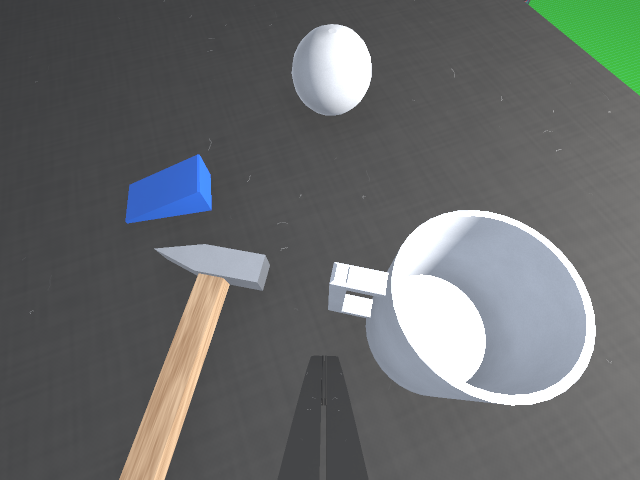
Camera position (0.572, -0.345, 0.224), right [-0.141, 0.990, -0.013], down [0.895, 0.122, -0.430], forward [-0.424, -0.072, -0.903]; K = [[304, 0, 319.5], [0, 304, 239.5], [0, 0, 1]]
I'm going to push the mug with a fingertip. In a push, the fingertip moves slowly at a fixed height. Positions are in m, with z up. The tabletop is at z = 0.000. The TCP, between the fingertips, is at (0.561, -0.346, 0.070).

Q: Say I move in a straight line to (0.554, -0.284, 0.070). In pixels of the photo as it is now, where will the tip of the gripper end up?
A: (457, 364)

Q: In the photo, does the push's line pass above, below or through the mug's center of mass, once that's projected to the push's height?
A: Below it

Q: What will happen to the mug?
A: It slides, and turns counterclockwise by about 25° (seen from above).

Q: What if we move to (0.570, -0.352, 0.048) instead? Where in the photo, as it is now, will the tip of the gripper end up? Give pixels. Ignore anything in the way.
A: (311, 379)

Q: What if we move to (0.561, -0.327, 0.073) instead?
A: (365, 364)

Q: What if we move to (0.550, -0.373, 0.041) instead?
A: (281, 336)

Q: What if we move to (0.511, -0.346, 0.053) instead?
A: (335, 272)

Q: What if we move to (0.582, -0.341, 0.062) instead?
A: (330, 411)

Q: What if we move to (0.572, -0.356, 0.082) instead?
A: (298, 381)

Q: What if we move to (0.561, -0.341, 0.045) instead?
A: (333, 363)
